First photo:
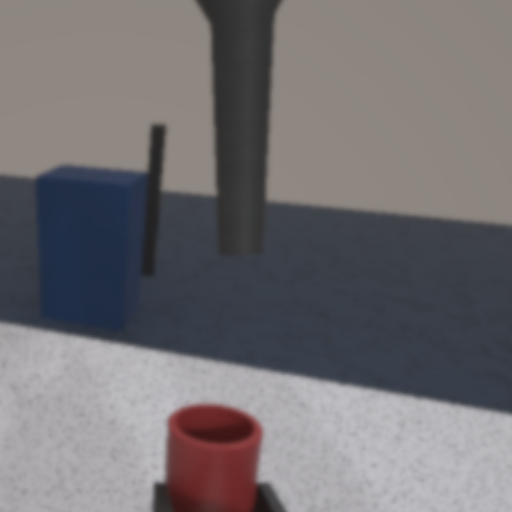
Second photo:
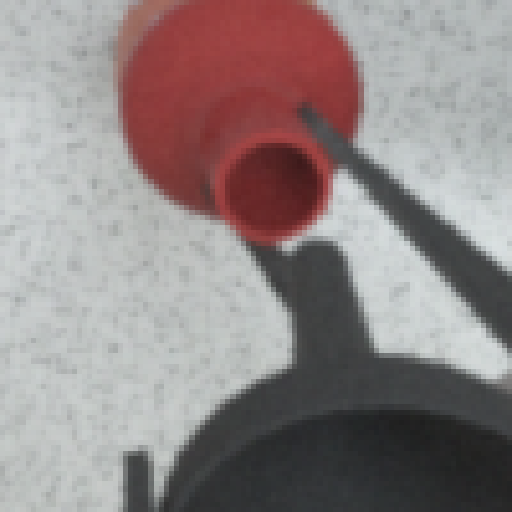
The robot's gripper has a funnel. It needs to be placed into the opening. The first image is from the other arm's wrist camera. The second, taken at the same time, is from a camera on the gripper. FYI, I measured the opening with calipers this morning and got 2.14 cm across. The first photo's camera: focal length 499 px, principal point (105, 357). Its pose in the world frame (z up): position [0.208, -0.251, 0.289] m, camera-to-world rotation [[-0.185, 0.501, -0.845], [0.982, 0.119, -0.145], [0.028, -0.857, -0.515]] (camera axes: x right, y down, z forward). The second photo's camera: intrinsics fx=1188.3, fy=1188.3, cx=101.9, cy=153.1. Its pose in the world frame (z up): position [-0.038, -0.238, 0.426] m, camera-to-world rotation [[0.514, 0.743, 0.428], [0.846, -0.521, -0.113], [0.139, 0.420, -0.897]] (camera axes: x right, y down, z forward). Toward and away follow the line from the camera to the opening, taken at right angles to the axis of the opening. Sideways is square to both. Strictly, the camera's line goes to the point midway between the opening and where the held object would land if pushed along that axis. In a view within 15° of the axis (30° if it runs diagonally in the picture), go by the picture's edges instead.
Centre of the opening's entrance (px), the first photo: (214, 423)
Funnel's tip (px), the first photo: (240, 252)
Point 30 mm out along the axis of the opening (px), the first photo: (223, 318)
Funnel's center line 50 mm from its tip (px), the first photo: (242, 14)
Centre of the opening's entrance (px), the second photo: (273, 188)
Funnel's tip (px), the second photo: (317, 264)
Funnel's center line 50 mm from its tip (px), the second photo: (344, 411)
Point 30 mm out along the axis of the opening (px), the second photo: (295, 243)
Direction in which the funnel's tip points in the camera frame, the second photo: [0.10, -0.32, 0.94]
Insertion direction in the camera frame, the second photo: [0.00, -0.32, 0.95]
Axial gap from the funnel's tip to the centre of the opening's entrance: 46.2 mm
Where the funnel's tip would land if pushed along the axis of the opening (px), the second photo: (279, 176)
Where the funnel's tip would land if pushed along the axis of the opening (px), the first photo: (224, 421)
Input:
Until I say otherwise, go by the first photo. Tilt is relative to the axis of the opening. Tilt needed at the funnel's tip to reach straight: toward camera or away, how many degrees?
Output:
Away, 3°
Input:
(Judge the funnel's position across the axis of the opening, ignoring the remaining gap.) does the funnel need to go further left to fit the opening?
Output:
yes
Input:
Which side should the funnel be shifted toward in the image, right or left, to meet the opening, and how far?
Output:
Left, 2.5 mm
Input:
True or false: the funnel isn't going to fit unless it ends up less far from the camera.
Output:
True
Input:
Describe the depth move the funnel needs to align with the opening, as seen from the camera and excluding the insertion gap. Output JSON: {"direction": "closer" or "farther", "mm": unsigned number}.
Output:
{"direction": "closer", "mm": 2.0}
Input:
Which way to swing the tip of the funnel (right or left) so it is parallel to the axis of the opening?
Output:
Left
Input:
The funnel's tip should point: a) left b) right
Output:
a
